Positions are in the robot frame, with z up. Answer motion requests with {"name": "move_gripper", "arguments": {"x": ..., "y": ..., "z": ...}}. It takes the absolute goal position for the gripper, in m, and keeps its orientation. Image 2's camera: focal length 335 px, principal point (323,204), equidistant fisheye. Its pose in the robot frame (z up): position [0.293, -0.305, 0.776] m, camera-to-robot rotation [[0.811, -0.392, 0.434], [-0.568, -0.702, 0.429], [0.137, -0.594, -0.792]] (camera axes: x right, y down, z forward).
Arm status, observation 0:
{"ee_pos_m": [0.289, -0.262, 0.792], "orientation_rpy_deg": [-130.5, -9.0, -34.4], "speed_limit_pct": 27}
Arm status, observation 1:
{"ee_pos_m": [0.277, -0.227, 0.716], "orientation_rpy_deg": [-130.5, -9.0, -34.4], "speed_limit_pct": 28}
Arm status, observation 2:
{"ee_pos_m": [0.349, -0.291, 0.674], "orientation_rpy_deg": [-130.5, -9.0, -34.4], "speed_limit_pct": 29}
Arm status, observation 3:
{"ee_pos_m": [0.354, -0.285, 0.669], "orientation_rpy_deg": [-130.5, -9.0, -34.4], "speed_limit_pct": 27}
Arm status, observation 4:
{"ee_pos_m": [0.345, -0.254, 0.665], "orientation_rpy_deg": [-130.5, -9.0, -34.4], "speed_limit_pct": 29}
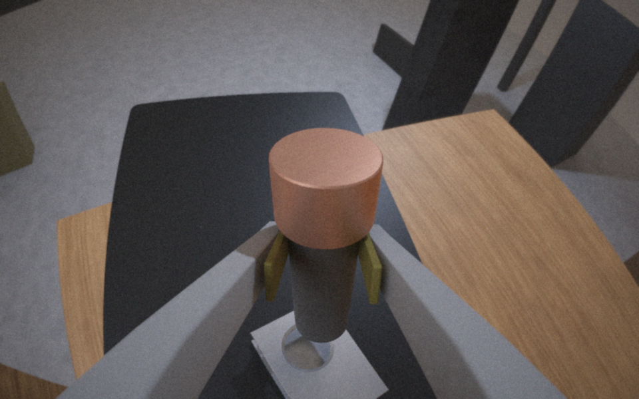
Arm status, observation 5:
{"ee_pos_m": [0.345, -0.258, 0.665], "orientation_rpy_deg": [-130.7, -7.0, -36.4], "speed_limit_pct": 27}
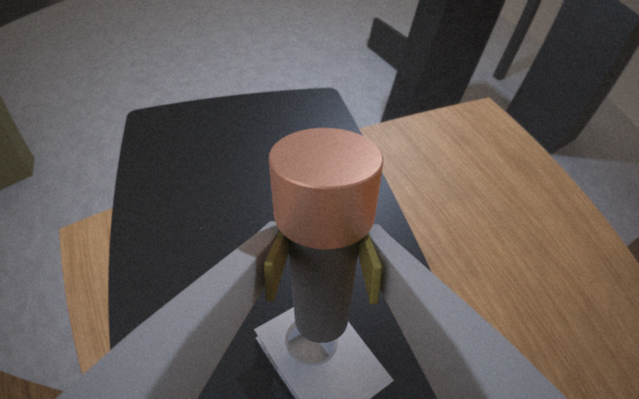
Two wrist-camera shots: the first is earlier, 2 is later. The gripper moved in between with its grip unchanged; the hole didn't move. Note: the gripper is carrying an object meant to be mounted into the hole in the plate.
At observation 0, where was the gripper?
[0.289, -0.262, 0.792]
